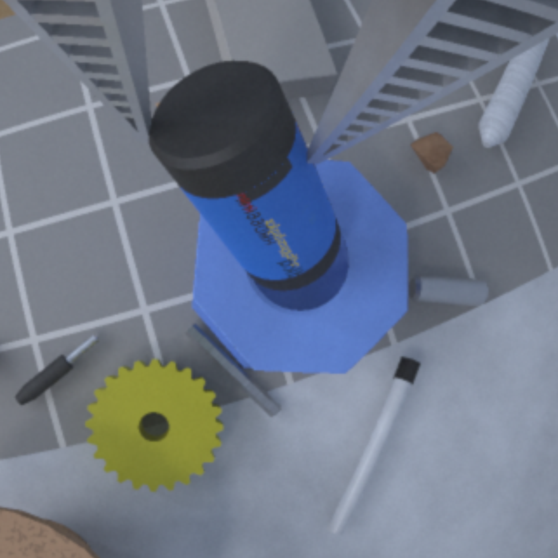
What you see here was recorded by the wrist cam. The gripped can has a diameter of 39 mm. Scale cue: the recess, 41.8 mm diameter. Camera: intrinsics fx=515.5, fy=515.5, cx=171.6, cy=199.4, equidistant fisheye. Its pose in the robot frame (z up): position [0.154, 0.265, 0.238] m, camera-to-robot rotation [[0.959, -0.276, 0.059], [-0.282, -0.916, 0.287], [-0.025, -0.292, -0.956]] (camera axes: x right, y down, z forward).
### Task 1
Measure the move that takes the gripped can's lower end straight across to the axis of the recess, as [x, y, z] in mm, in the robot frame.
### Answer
[5.3, -4.3, 0.0]

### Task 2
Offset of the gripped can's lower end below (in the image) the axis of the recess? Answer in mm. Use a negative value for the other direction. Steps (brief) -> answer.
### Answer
Leading end at (291, 245), recess at (300, 258)
Gap along the axis ≈ 13.0 mm
Pushed straight in, it lands at (284, 252)
Its miss has a component of 6.5 px toward the top of the picture
Scale that way ≈ 2.47 px/mm
Offset = 6.5 / 2.47 = 2.6 mm
=> -2.6

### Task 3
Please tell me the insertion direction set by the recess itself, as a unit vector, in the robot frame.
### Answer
[0.00, 0.00, -1.00]

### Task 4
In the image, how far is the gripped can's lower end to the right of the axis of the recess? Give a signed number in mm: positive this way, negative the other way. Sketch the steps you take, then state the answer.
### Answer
Leading end at (291, 245), recess at (300, 258)
Gap along the axis ≈ 13.0 mm
Pushed straight in, it lands at (284, 252)
Its miss has a component of 15.3 px to the left
Scale that way ≈ 2.44 px/mm
Offset = 15.3 / 2.44 = 6.3 mm
=> -6.3

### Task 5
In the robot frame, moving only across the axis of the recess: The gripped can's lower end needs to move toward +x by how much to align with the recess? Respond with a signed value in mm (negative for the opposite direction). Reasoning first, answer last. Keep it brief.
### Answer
Move to the right ≈ 6.3 mm, along [0.96, -0.28, 0.00]
Move toward the bottom of the picture ≈ 2.6 mm, along [-0.28, -0.96, 0.00]
x: 6.3 × 0.96 + 2.6 × -0.28 = 5.3 mm
=> 5.3

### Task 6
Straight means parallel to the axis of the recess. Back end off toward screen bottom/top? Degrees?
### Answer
Toward screen top, 19°

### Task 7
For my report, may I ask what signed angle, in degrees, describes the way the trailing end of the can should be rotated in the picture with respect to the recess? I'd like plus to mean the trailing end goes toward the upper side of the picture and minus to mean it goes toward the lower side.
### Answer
-19°

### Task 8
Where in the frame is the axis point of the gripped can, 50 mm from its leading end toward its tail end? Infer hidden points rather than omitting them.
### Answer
(244, 165)

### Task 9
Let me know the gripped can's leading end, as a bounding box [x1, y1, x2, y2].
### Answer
[248, 206, 336, 287]

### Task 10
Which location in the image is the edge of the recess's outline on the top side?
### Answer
(297, 208)

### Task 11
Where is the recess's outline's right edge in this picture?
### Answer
(349, 257)

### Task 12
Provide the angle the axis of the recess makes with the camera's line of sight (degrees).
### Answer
16 deg

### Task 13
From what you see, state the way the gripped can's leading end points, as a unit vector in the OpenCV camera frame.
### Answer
[0.45, 0.55, 0.70]
